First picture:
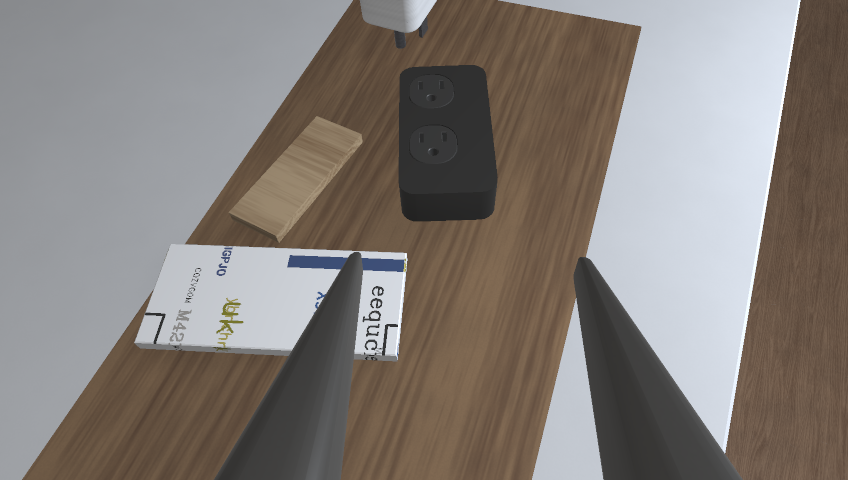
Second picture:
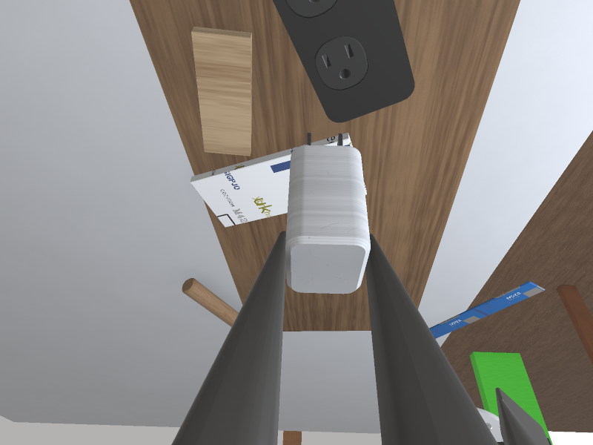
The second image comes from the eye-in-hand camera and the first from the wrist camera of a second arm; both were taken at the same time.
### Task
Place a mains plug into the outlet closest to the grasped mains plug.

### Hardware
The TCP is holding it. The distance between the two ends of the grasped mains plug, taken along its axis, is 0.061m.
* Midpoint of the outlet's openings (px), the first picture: [433, 143]
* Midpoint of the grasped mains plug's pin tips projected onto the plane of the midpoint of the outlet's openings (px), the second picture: [321, 69]
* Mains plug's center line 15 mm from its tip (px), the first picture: [403, 9]
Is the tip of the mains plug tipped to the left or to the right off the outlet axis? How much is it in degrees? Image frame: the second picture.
Right, 1°
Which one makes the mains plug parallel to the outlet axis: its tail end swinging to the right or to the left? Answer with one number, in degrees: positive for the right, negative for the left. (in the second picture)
1
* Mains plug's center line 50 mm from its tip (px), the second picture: [325, 244]
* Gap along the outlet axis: 68.3 mm
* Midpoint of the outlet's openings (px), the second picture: [341, 64]
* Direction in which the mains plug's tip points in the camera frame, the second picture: [0.03, -0.79, 0.62]
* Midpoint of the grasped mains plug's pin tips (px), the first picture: [406, 37]
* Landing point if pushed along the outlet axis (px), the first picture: [413, 141]
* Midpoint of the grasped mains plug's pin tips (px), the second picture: [323, 148]
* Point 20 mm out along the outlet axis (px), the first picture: [432, 117]
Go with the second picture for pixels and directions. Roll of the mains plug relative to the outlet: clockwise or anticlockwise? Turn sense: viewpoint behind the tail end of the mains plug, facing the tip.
Clockwise
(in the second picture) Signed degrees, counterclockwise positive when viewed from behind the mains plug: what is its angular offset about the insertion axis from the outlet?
-25
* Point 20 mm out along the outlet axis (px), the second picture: [343, 83]
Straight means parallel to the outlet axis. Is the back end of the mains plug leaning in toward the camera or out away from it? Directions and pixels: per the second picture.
away
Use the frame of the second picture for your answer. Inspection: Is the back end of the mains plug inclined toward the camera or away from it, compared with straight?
The back end is inclined 3° away from the camera.
